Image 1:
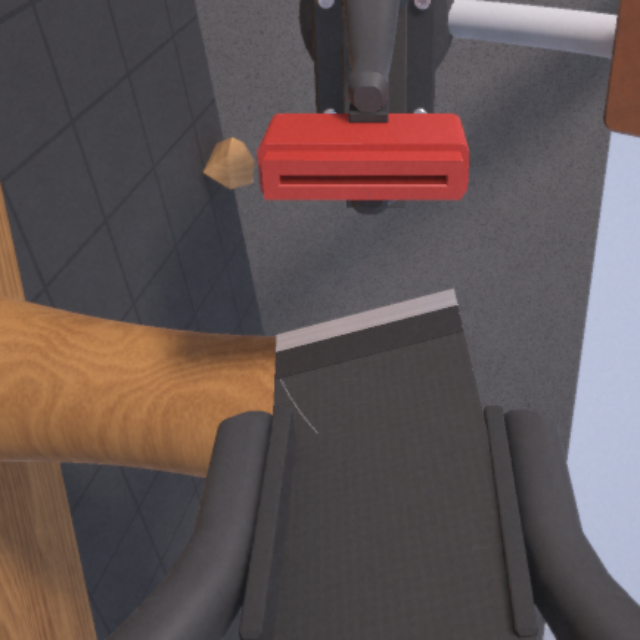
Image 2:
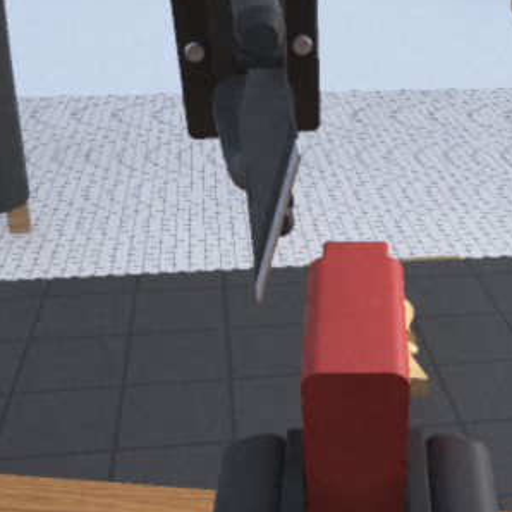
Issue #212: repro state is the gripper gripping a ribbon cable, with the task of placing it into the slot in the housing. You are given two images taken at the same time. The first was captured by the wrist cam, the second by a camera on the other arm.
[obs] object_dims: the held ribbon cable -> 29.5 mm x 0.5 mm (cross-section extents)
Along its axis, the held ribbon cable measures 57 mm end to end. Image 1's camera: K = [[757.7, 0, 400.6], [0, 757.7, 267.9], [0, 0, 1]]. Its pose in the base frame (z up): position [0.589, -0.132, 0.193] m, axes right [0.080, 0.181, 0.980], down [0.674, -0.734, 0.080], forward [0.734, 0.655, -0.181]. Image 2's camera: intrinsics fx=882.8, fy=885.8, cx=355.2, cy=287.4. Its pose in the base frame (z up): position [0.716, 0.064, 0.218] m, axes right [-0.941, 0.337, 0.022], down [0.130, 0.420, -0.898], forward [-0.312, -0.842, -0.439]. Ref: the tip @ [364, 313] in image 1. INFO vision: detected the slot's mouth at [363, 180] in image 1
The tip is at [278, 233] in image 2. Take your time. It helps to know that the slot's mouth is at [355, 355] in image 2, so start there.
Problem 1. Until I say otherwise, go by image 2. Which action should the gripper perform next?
Tilt the ribbon cable's tail end 9 deg right and 4 deg farther from the camera, pivoting on its tip. Turn it 16 deg clockwise, as seen from its tail end. Move the ribbon cable 12 mm right. Then guide it straight in.
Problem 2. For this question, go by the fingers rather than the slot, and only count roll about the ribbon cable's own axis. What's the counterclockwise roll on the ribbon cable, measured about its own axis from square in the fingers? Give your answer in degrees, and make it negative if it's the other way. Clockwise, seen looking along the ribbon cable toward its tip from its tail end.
15
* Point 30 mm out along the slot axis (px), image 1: [357, 255]
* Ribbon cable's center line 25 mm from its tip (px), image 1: [375, 434]
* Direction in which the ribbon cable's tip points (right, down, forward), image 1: [-0.09, -0.60, 0.79]
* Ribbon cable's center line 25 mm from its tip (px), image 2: [265, 143]
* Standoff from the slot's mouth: 27 mm
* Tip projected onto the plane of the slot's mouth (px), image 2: [264, 350]
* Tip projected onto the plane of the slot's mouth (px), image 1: [368, 239]
